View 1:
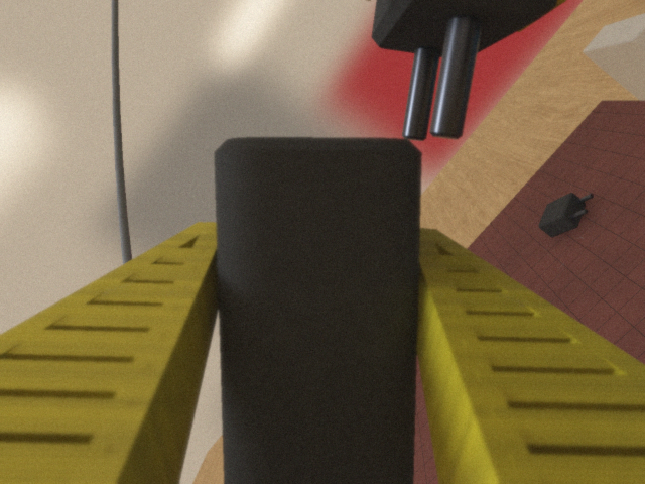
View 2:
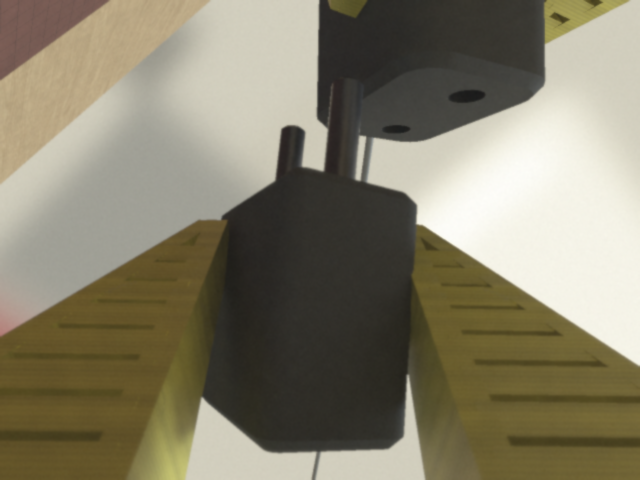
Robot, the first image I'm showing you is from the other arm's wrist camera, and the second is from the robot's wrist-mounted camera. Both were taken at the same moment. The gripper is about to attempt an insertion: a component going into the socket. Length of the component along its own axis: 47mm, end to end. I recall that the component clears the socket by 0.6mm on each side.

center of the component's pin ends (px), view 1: (427,139)
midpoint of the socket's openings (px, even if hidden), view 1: (301,147)
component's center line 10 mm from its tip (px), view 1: (438,72)
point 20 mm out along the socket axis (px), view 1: (301,7)
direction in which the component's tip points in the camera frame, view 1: [-0.12, 0.97, 0.19]
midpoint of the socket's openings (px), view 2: (427,114)
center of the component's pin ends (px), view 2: (317,108)
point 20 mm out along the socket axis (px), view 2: (426,231)
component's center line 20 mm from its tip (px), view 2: (304,233)
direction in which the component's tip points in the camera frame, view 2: [0.10, -0.98, 0.18]
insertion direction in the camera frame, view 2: [0.02, -1.00, 0.06]
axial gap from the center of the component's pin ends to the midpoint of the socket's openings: 2 mm
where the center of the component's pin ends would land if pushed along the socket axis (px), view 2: (317,99)
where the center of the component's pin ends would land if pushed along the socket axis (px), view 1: (427,149)

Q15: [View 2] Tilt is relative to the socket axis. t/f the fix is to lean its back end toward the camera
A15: false

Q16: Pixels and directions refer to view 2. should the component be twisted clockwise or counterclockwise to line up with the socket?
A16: counterclockwise

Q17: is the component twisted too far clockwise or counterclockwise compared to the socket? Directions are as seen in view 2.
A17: clockwise

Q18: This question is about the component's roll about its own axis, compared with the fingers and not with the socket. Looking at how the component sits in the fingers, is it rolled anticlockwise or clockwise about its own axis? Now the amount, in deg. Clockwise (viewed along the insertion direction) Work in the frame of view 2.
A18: 25 deg clockwise

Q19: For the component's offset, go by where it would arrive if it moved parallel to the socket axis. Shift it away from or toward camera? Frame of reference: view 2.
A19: Away

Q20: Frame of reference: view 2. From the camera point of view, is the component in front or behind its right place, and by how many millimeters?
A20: In front, 9 mm

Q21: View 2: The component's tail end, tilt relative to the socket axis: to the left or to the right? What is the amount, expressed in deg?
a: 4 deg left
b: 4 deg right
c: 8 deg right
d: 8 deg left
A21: a

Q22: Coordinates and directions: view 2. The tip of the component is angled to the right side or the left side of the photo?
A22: It is angled to the right side.

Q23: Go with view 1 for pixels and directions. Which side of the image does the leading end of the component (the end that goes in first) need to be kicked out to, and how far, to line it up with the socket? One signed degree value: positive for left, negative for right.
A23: -8°

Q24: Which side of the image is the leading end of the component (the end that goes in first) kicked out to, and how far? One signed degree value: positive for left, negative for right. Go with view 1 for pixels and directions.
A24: 8°

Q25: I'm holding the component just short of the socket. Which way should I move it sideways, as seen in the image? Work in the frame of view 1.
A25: Left.

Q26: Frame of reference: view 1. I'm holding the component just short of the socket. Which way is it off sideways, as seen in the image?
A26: Right.

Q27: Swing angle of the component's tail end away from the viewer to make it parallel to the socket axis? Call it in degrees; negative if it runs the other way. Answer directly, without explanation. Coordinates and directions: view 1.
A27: 3
